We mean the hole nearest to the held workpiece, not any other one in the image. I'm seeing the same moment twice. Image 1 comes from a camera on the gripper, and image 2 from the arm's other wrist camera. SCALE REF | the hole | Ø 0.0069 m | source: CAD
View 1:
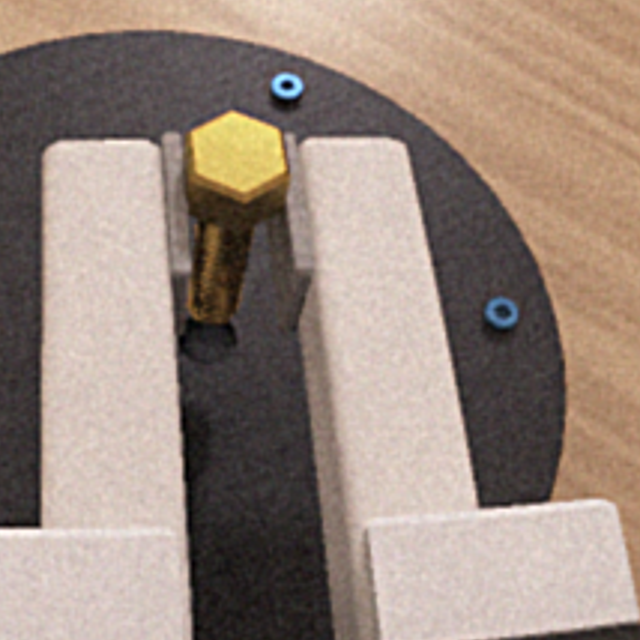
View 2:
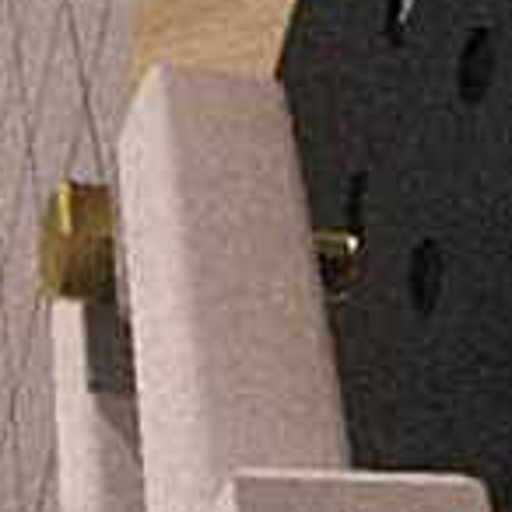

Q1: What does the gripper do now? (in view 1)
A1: It's lined up and straight, so guide it straight in.
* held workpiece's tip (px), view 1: [212, 302]
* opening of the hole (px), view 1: [207, 338]
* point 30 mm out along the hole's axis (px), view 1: [230, 181]
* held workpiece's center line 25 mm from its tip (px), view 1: [236, 161]
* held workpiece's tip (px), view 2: [346, 267]
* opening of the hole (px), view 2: [425, 275]
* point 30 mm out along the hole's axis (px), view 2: [97, 249]
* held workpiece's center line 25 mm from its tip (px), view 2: [66, 242]
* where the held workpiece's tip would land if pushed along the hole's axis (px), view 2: [425, 273]
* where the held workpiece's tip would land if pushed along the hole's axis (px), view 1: [207, 336]
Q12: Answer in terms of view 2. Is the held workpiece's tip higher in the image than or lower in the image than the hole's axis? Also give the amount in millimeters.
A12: higher, 0.1 mm
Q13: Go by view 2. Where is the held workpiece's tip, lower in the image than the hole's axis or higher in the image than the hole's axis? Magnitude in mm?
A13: higher, 0.1 mm
